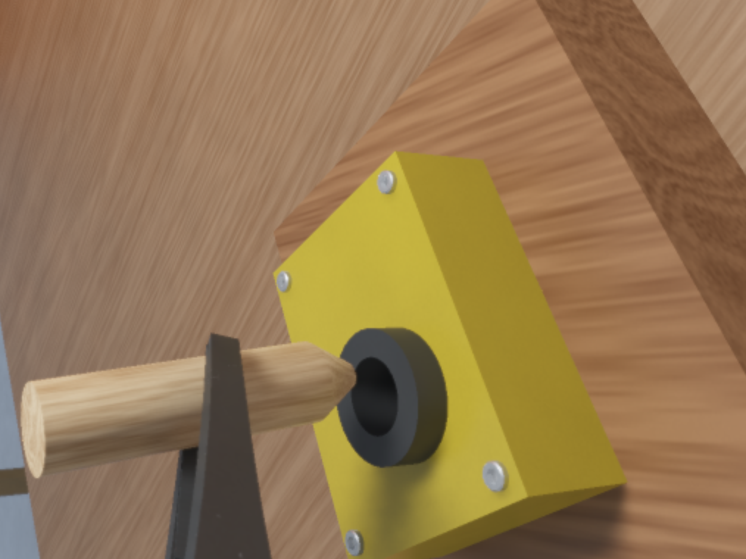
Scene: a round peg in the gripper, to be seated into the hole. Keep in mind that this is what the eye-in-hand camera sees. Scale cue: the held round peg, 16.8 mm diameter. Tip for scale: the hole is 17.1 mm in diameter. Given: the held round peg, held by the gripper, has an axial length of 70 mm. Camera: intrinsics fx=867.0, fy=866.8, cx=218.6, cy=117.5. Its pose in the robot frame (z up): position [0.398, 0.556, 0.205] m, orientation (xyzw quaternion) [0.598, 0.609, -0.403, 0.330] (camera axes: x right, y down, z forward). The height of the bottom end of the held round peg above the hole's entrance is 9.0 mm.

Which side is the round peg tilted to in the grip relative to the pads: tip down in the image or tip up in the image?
Up
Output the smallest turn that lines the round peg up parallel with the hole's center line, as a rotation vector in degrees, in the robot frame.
[-1, -6, 0]
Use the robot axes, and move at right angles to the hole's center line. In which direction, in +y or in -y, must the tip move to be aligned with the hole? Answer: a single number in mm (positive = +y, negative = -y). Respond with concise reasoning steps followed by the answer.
Move down in the image ≈ 4.8 mm, along [0.97, 0.25, 0.00]
Move away from the camera ≈ 3.7 mm, along [0.25, -0.97, 0.00]
y: 4.8 × 0.25 + 3.7 × -0.97 = -2.4 mm
Answer: -2.4
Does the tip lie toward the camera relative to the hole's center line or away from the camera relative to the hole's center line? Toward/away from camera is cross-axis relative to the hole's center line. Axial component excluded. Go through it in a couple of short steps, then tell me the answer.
Tip at (348, 374), hole at (373, 396)
Gap along the axis ≈ 9.0 mm
Pushed straight in, it lands at (381, 373)
Its miss has a component of 10.3 px toward the camera
Scale that way ≈ 2.76 px/mm
Offset = 10.3 / 2.76 = 3.7 mm
Answer: Toward
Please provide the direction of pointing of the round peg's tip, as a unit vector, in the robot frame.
[-0.10, 0.02, -0.99]
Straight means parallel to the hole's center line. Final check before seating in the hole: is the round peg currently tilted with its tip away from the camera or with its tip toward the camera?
It is tilted with its tip 2° toward the camera.
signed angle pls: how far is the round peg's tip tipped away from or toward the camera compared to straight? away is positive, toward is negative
-2°
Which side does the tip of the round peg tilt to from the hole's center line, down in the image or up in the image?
Up
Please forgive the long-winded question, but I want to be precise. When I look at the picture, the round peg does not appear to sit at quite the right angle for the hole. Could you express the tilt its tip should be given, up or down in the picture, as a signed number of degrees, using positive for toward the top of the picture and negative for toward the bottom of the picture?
-6°
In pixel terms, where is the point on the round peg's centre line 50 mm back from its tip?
(134, 411)
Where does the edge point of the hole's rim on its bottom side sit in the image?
(377, 436)
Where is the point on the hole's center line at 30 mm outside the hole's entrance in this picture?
(258, 403)
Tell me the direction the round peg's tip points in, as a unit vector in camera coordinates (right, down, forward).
[0.89, -0.01, 0.45]
